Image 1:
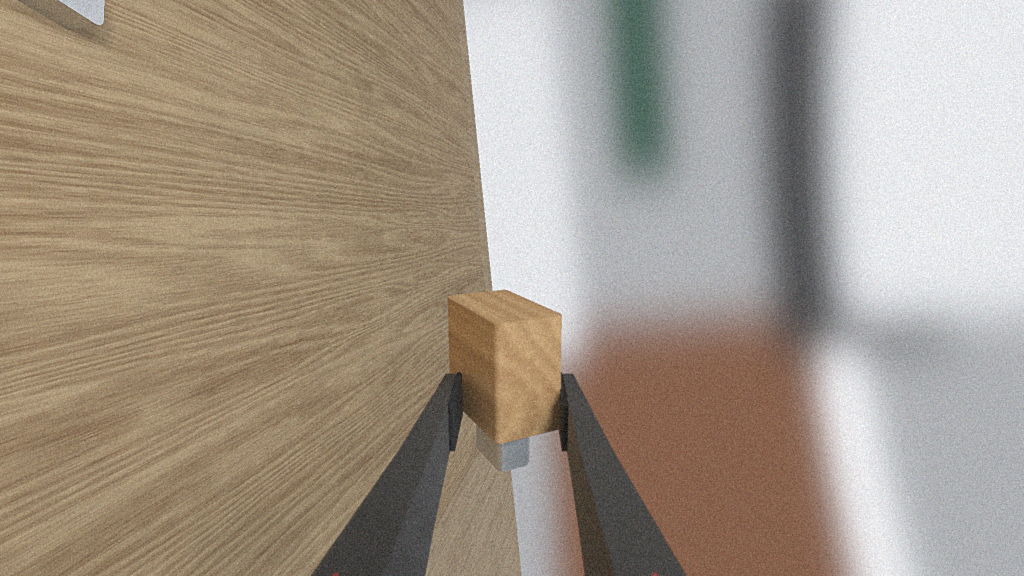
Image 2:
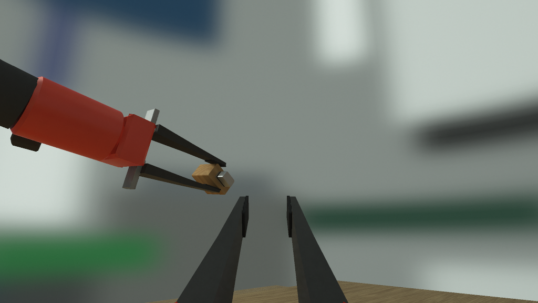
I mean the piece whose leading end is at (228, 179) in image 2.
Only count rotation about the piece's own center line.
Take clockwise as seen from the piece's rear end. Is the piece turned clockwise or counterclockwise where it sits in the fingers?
Counterclockwise
